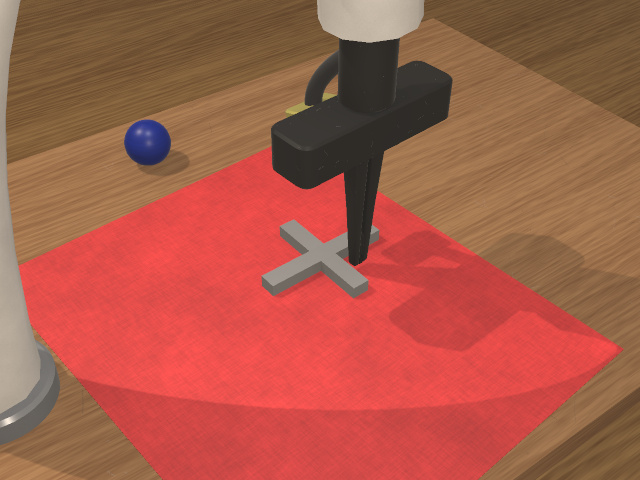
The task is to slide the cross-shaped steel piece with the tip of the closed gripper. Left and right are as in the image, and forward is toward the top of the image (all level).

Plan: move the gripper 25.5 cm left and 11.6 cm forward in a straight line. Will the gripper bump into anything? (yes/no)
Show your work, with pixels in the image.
Path of the gripper's tip: (357, 261) to (87, 178)
Height above the table: 0.7 cm to 0.7 cm
After 0.7 cm, a finger hits the cross-shaped steel piece at (340, 257).
Answer: yes
